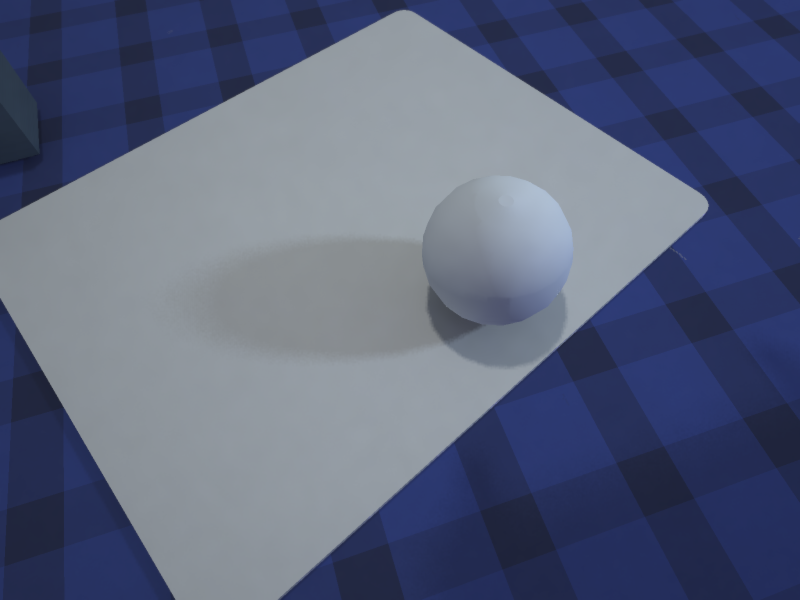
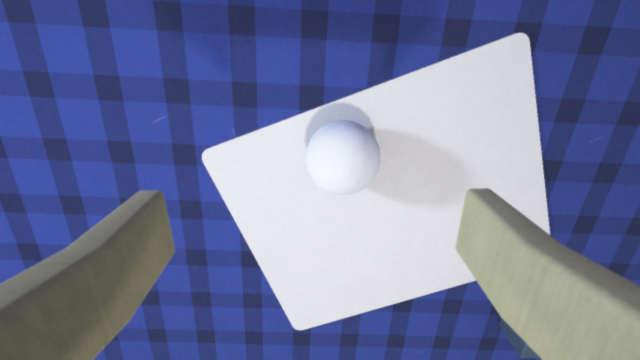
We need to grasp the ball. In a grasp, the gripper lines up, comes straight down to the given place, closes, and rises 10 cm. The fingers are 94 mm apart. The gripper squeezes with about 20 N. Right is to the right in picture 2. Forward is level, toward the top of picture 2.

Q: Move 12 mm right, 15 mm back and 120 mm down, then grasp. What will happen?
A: It's held firmly, and lifts cleanly.
